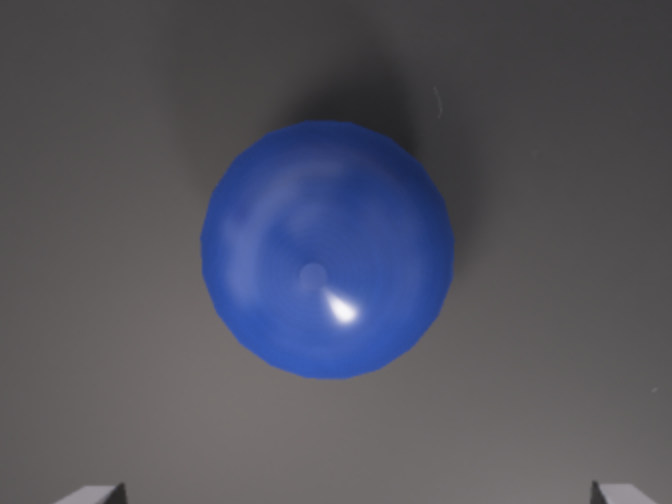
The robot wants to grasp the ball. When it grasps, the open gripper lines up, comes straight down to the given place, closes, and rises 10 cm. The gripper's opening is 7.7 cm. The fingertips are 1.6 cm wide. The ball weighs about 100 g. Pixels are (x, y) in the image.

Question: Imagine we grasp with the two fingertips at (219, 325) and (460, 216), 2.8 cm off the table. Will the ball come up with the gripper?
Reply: Yes.
